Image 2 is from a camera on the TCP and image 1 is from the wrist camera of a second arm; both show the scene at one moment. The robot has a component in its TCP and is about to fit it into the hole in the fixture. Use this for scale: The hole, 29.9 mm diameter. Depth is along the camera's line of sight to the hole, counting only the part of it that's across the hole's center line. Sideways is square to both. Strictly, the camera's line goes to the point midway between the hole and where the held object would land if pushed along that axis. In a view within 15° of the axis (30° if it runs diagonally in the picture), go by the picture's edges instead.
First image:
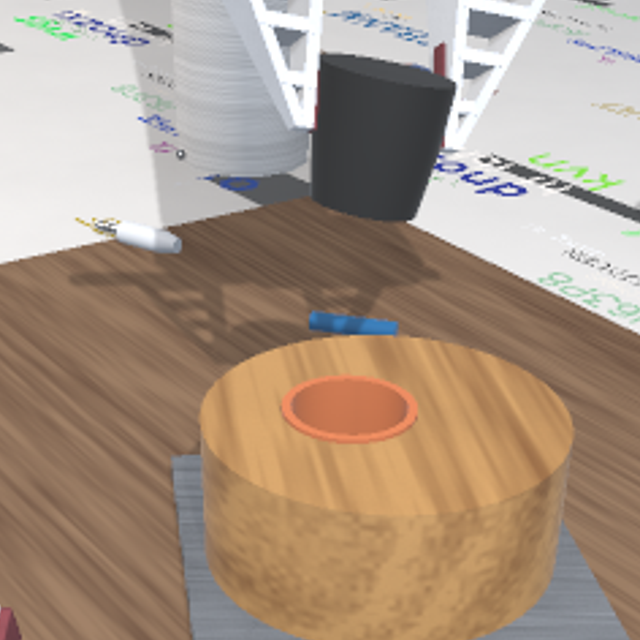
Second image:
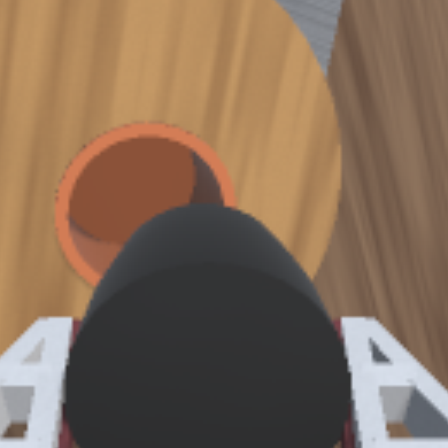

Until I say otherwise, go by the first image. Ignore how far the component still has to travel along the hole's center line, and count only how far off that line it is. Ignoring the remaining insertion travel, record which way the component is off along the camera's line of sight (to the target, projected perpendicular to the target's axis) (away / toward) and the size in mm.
Toward, 3.7 mm
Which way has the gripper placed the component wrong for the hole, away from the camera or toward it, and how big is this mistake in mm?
Toward the camera, 3.7 mm.
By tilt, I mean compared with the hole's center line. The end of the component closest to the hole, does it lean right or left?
It leans left.
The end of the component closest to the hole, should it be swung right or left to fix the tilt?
It should be swung right.
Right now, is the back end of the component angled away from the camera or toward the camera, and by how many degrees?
Away from the camera, 6.4 degrees
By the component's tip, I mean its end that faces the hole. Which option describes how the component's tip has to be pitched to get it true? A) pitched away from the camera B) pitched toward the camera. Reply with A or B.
A
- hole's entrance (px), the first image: (349, 406)
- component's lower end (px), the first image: (363, 205)
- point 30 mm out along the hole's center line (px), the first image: (353, 294)
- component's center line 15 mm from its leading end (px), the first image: (375, 138)
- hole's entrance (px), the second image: (147, 214)
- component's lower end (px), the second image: (202, 289)
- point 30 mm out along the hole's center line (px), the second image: (174, 263)
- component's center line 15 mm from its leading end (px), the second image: (205, 337)
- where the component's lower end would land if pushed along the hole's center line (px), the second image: (146, 193)
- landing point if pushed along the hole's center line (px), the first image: (355, 413)
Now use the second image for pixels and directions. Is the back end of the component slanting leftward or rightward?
It slants leftward.
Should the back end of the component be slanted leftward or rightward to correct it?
It should be slanted rightward.
